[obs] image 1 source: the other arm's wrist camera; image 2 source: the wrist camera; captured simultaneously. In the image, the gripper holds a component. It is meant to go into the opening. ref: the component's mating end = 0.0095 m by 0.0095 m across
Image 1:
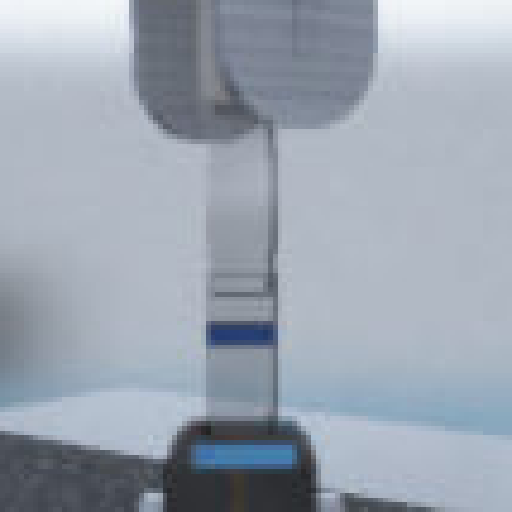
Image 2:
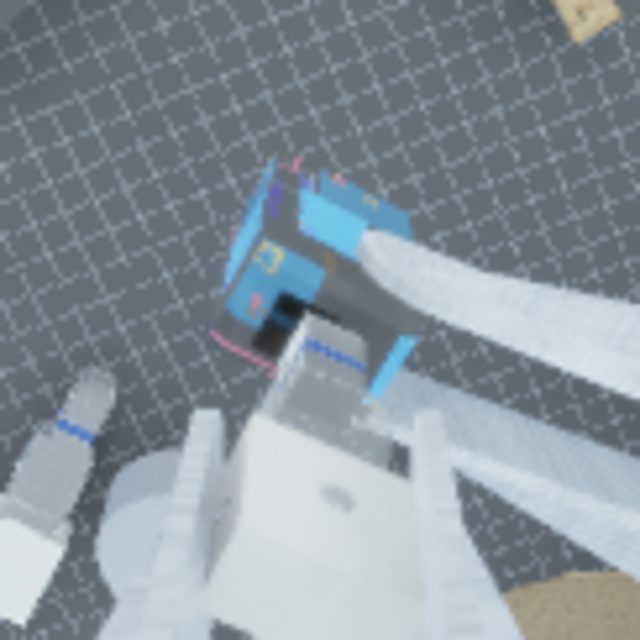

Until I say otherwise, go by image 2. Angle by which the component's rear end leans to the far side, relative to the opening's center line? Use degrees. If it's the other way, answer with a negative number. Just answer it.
0
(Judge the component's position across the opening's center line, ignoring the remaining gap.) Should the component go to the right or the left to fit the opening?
It should go to the left.
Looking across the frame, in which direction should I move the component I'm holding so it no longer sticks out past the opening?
To the left.
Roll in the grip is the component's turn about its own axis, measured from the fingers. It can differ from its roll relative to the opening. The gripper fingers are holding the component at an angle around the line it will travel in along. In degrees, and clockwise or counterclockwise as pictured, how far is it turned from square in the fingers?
25 degrees, clockwise
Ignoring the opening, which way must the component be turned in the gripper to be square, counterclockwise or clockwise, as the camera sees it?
It must be turned counterclockwise in the gripper.
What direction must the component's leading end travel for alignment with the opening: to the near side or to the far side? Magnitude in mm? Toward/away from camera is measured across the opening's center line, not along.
1.5 mm to the near side
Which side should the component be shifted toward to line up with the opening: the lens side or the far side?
the lens side
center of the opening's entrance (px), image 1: (237, 428)
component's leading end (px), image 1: (239, 432)
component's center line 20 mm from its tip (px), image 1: (239, 286)
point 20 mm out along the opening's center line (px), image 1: (237, 286)
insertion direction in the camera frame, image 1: [0.00, 1.00, 0.04]
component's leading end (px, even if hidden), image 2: (321, 344)
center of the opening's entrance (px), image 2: (295, 333)
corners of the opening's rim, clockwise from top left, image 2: (281, 289), (343, 320), (310, 376), (248, 346)
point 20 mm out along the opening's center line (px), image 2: (291, 389)
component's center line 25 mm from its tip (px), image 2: (319, 417)
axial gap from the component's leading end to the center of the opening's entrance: 0.2 mm
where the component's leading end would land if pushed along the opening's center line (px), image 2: (321, 343)
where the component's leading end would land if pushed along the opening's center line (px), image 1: (239, 433)
